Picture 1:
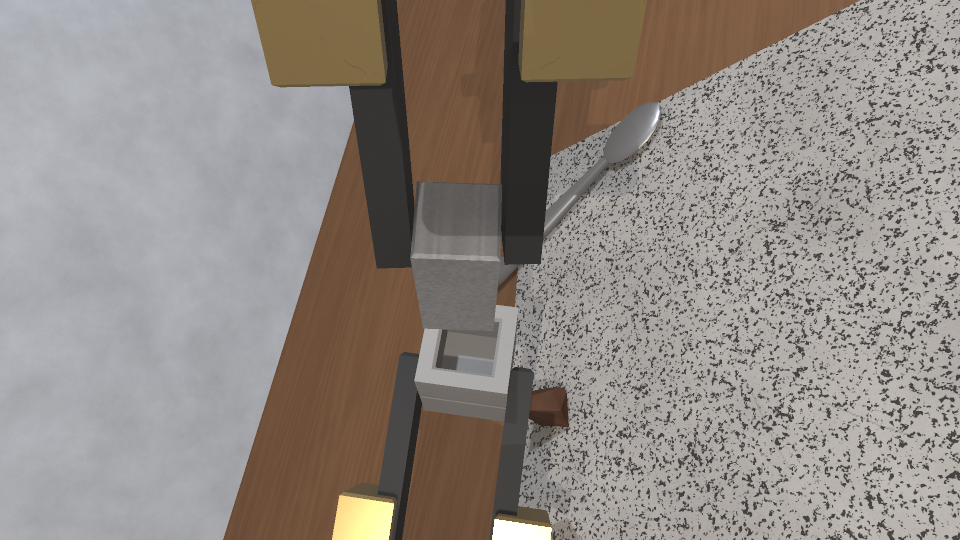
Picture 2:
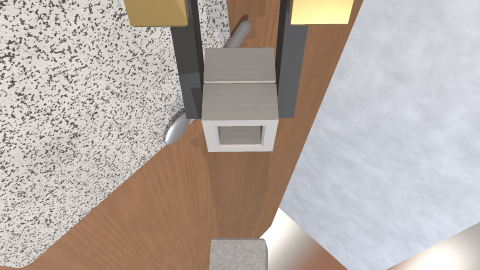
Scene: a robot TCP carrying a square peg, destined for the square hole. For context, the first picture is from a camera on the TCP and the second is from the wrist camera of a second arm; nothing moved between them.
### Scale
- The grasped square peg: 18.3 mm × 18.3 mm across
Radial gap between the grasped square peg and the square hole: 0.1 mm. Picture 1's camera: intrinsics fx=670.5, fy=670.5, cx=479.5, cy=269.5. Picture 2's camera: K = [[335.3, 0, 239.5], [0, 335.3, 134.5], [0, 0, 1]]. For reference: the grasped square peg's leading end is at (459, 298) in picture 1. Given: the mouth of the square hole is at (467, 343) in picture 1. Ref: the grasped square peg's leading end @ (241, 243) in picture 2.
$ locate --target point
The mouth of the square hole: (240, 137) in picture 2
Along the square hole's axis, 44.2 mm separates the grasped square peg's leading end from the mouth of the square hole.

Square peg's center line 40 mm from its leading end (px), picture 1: (457, 227)
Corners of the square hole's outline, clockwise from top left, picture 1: (444, 314), (499, 321), (491, 374), (434, 366)
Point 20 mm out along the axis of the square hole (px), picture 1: (465, 320)
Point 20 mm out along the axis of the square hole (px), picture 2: (240, 181)
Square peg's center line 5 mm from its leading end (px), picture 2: (240, 257)
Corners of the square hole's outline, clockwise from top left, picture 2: (217, 127), (263, 126), (260, 146), (219, 146)
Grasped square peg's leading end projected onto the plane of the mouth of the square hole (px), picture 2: (240, 133)
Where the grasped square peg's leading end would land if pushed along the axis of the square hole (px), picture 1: (466, 353)

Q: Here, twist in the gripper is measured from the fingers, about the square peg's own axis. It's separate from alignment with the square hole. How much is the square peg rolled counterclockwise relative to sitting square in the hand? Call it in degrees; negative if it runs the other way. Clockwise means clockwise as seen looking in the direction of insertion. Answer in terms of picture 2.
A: -4

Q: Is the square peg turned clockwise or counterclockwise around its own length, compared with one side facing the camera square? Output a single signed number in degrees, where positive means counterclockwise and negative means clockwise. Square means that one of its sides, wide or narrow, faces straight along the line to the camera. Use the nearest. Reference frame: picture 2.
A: 7

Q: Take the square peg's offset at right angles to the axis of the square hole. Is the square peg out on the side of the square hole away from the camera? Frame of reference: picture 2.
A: No

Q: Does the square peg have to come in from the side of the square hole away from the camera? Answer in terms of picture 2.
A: No

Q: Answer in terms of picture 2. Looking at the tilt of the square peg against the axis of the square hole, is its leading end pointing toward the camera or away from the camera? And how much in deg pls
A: Away, 2°

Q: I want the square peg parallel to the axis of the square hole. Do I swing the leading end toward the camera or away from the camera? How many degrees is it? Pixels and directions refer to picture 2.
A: Toward, 2°

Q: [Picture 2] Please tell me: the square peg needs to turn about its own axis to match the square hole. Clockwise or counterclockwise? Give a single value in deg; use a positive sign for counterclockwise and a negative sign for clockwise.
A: -7

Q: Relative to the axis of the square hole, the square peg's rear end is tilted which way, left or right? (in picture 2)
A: Left

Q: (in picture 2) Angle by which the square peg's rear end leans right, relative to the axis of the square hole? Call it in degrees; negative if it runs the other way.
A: -2

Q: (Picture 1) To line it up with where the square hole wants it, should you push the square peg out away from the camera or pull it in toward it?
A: Push out
